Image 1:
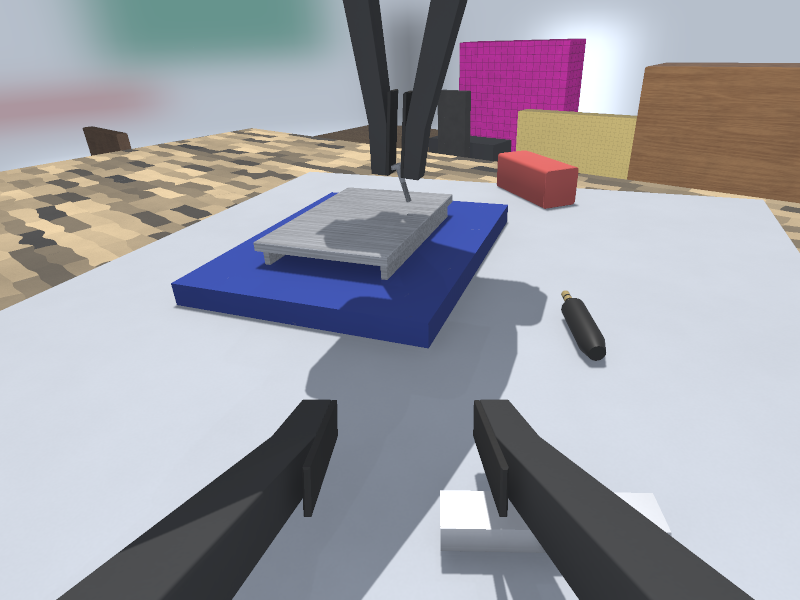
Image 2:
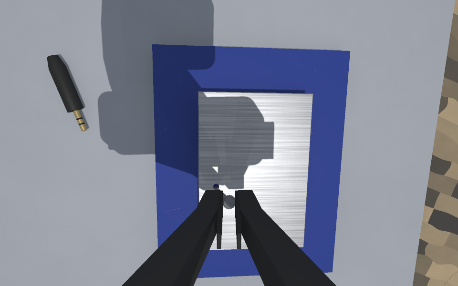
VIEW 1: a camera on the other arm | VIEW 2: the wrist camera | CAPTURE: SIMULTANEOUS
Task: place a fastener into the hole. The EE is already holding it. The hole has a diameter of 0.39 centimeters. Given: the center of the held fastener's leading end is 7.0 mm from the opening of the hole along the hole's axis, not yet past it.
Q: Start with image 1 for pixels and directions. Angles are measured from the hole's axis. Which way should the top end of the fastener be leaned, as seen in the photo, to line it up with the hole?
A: Right
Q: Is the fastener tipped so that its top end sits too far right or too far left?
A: left
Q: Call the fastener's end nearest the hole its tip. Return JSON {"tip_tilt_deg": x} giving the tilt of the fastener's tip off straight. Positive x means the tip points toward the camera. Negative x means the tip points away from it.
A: {"tip_tilt_deg": 6}
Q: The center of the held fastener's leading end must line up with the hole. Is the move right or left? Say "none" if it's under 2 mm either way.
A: none
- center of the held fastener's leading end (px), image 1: (409, 201)
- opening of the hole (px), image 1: (410, 214)
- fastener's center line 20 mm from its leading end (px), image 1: (397, 164)
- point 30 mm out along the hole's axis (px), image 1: (408, 157)
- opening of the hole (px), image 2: (216, 186)
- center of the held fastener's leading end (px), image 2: (217, 190)
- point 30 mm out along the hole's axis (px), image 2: (218, 205)
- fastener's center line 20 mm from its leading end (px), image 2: (229, 202)
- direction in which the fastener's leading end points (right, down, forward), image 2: [-0.37, -0.15, 0.92]
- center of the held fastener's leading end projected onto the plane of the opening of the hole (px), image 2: (216, 186)
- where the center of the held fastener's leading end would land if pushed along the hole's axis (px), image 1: (409, 214)
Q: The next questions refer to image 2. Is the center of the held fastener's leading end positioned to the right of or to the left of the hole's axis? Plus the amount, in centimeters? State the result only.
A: right, 0.05 cm
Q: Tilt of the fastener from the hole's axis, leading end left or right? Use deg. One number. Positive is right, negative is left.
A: -17
